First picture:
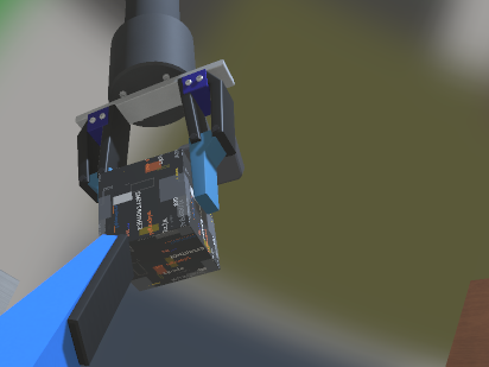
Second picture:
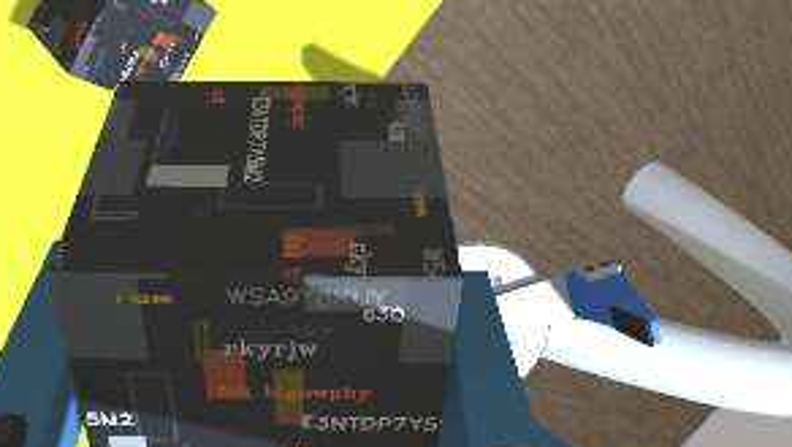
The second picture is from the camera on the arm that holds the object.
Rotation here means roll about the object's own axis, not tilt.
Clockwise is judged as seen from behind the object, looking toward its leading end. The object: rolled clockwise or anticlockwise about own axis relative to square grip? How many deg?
5 deg anticlockwise

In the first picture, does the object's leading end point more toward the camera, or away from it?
Toward

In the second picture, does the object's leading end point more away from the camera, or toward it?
Away

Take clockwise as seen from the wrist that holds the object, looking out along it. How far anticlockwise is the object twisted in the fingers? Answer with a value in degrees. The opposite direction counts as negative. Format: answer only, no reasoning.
5
